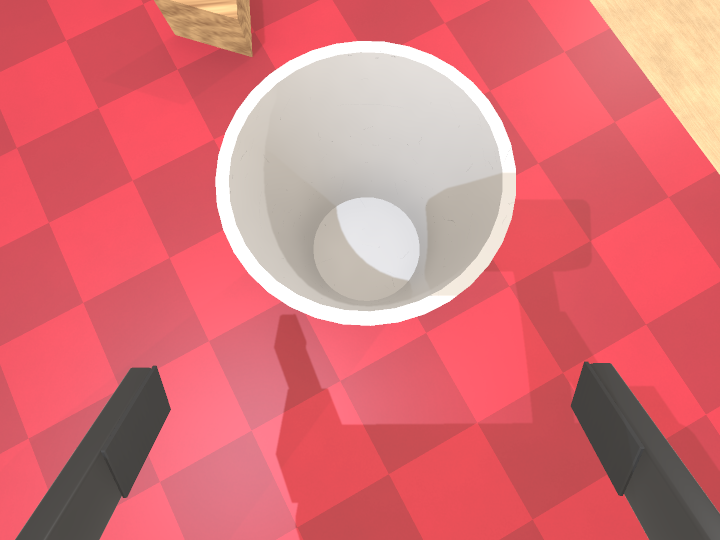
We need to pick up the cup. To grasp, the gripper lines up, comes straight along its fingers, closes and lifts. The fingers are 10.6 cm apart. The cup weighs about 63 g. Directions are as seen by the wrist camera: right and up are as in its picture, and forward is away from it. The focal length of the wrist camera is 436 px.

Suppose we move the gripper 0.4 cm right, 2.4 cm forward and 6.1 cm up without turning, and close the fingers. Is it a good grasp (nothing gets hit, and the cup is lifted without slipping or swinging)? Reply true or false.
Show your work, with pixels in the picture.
Open fingertips: (209, 172) and (550, 166)
Their height above the table: 6.6 cm
Way in: clear.
The fingers overlap it by 3.4 cm from their tips.
Width at the pads: 7.7 cm
Once gripped, the pads press on it head-on.
Weight: about 63 g
Center of mass: (365, 224)
The pads can hold that.
Answer: true

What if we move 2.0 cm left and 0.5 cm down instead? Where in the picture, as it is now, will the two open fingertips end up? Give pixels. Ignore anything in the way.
(87, 408) and (498, 405)

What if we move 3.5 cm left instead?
(29, 387) and (439, 384)

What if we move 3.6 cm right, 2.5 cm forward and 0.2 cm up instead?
(313, 359) and (653, 356)

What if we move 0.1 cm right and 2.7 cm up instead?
(167, 283) and (580, 278)

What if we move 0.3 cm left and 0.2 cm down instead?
(151, 396) and (563, 392)

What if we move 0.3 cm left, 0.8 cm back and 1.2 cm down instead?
(136, 447) and (579, 444)

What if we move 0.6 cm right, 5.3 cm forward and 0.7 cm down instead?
(242, 369) and (522, 366)

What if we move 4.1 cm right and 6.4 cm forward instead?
(336, 345) and (600, 342)
